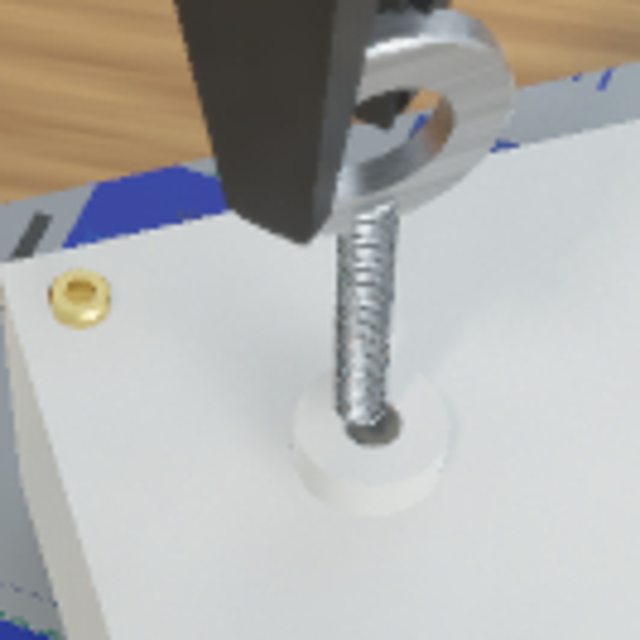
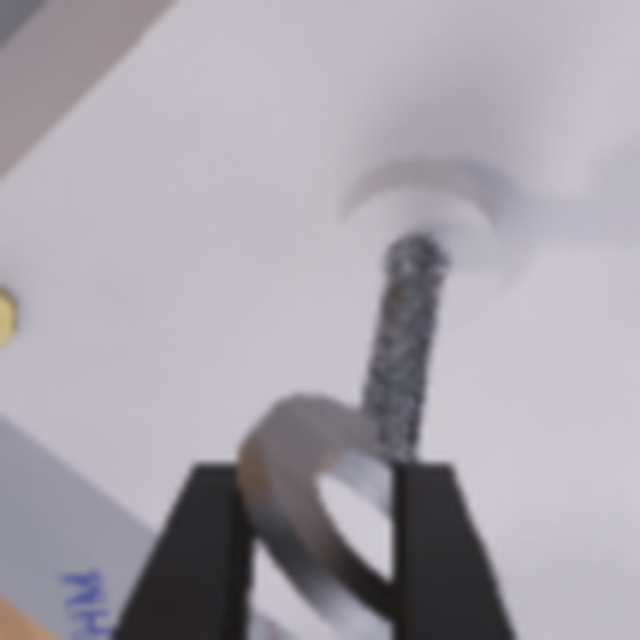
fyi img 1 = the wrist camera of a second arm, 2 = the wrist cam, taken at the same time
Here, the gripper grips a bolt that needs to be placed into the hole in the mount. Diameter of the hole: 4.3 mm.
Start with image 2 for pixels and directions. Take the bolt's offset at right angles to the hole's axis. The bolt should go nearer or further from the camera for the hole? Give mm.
Further, 1.2 mm.
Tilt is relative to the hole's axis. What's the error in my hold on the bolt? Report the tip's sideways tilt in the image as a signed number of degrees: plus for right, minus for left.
5°
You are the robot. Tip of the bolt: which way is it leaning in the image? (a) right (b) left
a
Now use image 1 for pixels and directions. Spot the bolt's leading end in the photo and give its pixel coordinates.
(359, 404)
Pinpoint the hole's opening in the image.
(372, 421)
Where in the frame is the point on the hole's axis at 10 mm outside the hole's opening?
(383, 341)
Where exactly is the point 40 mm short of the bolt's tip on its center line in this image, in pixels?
(375, 52)
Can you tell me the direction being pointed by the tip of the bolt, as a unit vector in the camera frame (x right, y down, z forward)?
[0.07, 0.36, 0.93]
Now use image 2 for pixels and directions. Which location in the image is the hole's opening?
(417, 263)
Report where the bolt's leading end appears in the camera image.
(417, 257)
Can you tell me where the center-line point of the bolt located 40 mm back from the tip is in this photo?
(357, 605)
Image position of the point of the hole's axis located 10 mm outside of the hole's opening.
(418, 337)
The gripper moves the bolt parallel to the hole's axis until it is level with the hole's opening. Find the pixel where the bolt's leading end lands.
(417, 247)
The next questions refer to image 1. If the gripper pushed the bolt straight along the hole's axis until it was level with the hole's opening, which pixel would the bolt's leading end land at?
(358, 415)
